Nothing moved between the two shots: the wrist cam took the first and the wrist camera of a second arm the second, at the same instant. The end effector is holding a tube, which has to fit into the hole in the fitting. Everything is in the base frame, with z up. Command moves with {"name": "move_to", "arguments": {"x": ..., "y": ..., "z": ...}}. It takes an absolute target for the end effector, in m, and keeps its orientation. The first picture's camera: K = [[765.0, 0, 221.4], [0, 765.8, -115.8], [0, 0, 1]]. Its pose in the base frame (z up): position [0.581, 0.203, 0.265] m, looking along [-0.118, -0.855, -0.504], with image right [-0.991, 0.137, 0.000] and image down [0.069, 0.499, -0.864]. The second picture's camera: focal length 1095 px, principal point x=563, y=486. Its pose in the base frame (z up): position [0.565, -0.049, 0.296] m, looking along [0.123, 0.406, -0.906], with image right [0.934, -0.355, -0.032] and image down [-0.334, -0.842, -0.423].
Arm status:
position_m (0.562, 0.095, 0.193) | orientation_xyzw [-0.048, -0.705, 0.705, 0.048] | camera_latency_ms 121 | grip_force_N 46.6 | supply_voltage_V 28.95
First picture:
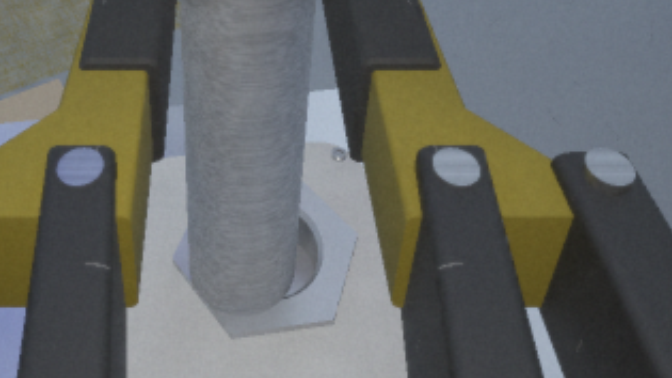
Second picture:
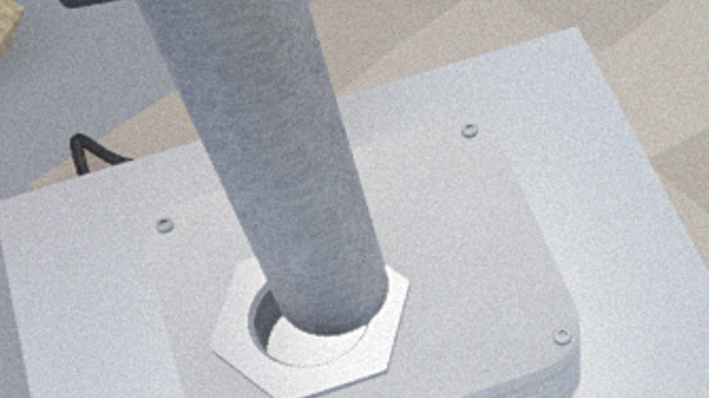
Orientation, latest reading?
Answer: [-0.048, -0.705, 0.705, 0.048]
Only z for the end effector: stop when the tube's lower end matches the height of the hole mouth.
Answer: {"name": "move_to", "arguments": {"x": 0.562, "y": 0.095, "z": 0.193}}
